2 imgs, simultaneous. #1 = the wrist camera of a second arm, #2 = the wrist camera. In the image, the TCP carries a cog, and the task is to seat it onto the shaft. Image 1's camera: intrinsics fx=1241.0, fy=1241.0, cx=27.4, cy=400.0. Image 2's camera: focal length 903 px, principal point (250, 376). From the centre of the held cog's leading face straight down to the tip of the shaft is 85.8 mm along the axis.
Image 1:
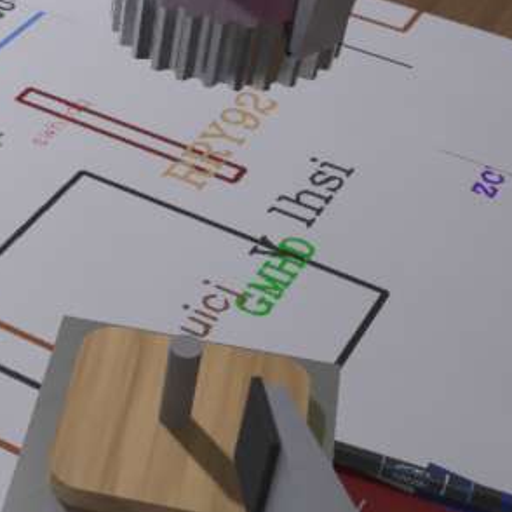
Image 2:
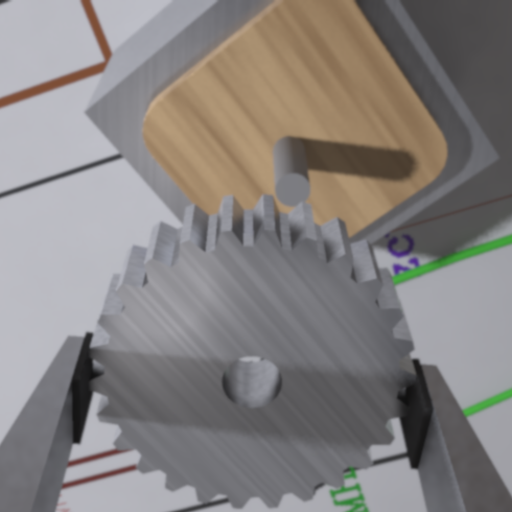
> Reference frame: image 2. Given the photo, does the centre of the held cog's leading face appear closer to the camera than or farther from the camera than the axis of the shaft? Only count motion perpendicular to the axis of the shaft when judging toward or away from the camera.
closer

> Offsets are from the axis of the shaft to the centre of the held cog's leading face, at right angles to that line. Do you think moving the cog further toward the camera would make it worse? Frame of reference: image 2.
Yes

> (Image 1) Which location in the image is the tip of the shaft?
(186, 345)

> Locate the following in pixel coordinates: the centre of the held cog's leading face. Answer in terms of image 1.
(225, 29)

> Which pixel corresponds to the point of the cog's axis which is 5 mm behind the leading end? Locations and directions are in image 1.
(229, 8)

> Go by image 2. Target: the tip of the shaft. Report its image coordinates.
(292, 190)

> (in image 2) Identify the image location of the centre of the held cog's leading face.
(251, 338)

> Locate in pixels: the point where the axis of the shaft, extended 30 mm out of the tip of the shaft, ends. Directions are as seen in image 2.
(297, 240)

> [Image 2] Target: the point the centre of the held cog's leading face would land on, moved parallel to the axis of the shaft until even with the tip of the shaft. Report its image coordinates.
(251, 160)

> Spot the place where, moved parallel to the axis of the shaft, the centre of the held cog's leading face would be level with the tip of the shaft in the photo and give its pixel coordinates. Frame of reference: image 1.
(179, 312)

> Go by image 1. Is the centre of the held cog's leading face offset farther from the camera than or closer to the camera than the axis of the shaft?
farther

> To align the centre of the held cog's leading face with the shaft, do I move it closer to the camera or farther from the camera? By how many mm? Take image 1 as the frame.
closer, 13 mm
